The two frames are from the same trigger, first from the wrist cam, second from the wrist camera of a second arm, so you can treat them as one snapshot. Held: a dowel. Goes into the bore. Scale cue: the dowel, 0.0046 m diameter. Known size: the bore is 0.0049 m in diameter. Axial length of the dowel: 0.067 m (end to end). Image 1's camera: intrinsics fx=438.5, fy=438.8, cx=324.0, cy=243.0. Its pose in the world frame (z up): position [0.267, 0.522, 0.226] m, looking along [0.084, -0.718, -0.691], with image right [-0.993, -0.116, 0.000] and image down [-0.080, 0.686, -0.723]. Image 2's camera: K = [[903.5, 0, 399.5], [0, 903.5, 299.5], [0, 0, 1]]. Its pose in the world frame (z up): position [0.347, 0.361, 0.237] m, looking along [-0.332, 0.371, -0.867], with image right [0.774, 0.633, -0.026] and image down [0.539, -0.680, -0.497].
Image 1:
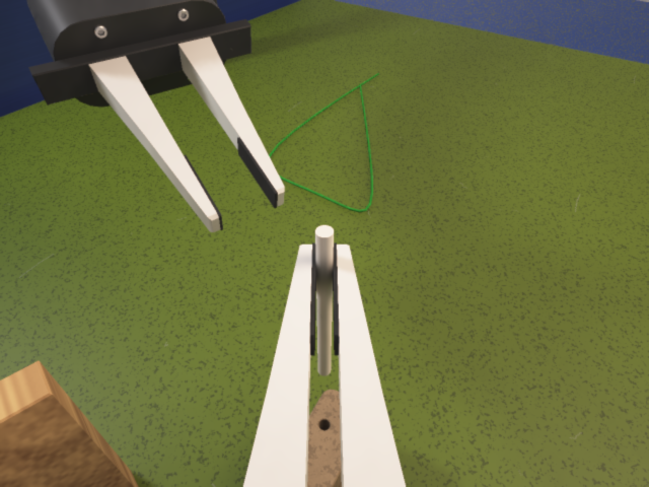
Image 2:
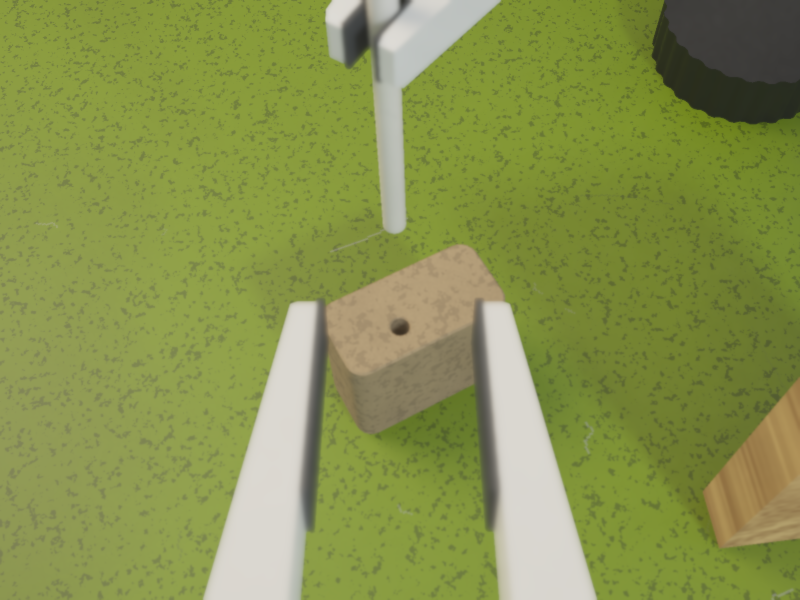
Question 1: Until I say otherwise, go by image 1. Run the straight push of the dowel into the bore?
Yes. It's lined up and straight, so push it straight in.
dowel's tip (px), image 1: (324, 370)
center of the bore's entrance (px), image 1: (324, 424)
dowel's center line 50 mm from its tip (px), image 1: (324, 277)
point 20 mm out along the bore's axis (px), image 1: (324, 402)
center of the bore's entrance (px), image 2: (400, 326)
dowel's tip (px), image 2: (394, 223)
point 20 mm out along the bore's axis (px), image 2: (397, 285)
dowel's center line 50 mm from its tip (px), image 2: (384, 42)
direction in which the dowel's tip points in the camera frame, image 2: [0.03, 0.50, 0.87]
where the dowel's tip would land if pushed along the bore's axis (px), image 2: (400, 326)
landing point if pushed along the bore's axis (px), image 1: (324, 424)
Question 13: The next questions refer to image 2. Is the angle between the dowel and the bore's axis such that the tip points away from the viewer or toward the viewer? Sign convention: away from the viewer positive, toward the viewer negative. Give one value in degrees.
0
